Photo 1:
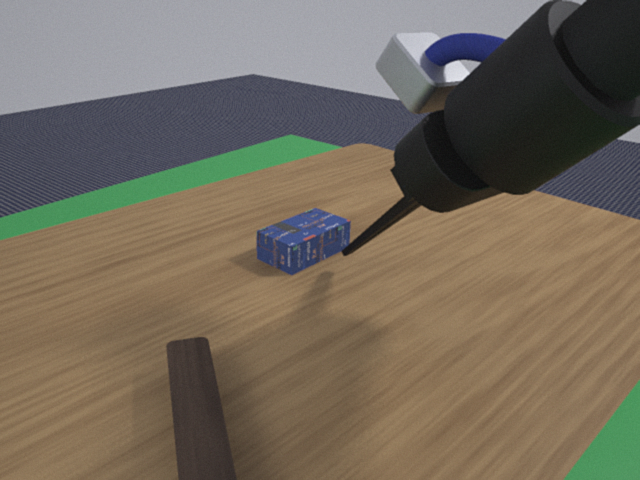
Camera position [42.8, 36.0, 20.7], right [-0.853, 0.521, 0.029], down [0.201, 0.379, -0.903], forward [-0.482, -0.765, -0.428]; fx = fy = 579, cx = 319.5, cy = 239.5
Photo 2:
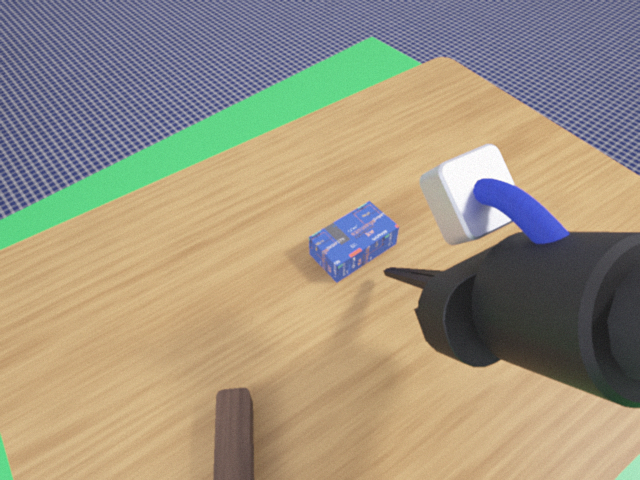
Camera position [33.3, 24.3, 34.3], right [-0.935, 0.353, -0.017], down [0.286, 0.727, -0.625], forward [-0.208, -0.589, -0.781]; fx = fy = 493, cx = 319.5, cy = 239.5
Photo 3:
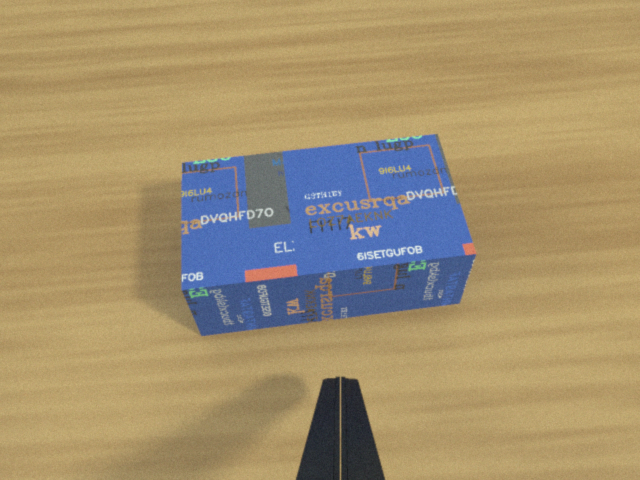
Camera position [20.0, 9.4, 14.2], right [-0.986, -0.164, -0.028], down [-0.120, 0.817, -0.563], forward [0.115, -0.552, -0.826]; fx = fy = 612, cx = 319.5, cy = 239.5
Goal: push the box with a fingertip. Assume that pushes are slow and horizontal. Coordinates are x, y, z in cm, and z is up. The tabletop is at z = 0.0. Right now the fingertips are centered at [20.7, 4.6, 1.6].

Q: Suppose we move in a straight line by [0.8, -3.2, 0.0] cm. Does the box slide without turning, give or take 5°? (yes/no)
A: yes

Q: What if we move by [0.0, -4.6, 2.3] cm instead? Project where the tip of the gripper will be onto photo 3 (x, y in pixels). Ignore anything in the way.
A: [370, 153]

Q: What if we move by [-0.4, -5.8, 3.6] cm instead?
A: [398, 77]

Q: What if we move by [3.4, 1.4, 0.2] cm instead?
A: [167, 423]
